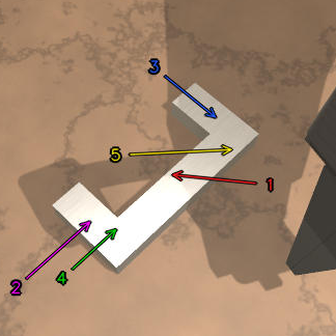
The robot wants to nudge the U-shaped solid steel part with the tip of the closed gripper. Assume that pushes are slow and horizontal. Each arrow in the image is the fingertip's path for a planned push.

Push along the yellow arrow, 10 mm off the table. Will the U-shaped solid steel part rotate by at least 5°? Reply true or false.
true
